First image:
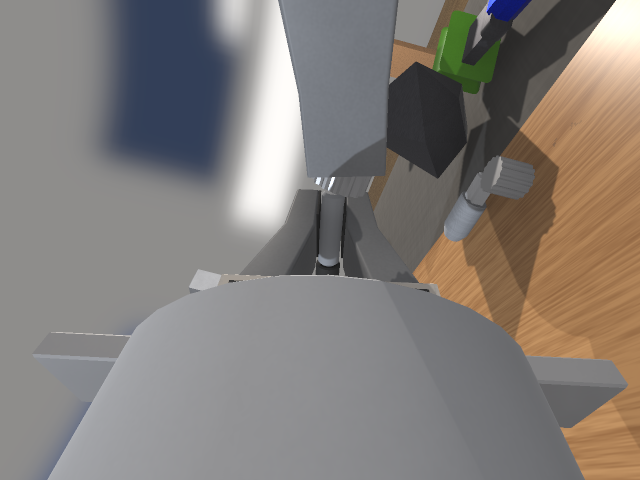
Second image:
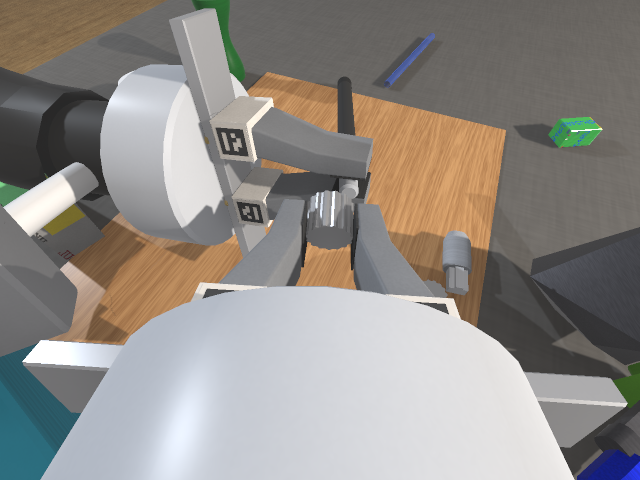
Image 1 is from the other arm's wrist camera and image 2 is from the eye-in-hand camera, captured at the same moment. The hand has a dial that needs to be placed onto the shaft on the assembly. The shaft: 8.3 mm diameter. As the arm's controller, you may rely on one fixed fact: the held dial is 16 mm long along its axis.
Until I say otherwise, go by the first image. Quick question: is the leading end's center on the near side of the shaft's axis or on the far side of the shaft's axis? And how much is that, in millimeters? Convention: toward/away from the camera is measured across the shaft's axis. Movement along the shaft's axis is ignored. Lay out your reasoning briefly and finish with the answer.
The first image: leading end at (338, 184), shaft at (333, 191)
The second image: leading end at (331, 204), shaft at (348, 193)
Let g be the gap along the axis, d the offset away from the first image's camera, and s the offset to the right in the first image
s ≈ 1.4 mm
In the first image it looks 2.5 mm out along the axis: 0.94 g + 0.35 d = 2.5
In the second image it looks -7.5 mm across the axis (right is positive): 1.0 d - 0.07 s = -7.5
Solving: g = 5.4 mm, d = -7.4 mm
So: near side, 7.4 mm

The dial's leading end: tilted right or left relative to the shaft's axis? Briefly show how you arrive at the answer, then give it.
Leading end at (338, 184)
10 mm back along its center line: (348, 155)
If it were straight, that would be at (341, 153)
The difference has a component of 7.7 px right
At about 3.22 px/mm, that's 7.7 / 3.22 = 2.4 mm
Its tail end leans asin(2.4 / 10) = 14° that way, so its leading end points left
So: left
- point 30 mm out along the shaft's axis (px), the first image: (340, 100)
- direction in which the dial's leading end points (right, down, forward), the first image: [-0.29, 0.83, 0.47]
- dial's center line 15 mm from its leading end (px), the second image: (329, 235)
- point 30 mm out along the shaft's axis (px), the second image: (350, 246)
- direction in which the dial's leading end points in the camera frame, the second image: [0.05, -0.84, 0.53]
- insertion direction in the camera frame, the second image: [0.03, -0.69, 0.72]
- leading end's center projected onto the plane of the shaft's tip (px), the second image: (331, 196)
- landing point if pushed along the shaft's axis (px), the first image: (337, 199)
